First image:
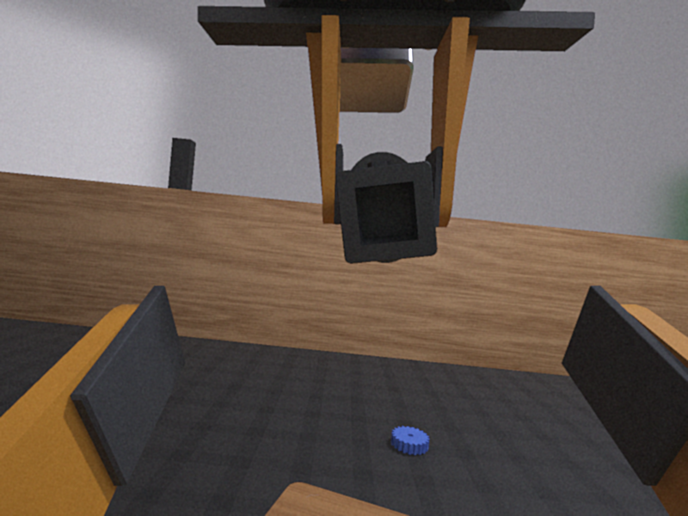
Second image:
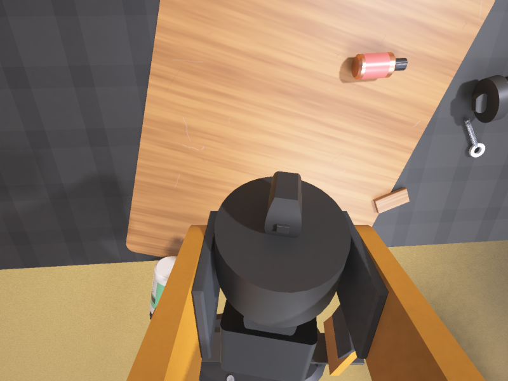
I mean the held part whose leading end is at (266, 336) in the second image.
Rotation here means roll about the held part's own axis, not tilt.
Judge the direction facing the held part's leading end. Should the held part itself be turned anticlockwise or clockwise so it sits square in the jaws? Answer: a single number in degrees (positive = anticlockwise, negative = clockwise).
-8

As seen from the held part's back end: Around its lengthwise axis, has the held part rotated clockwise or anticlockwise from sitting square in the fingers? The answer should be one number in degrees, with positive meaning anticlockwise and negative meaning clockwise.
-8

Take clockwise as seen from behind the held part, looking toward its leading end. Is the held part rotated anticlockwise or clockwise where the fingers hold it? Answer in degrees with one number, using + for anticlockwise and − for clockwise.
-8
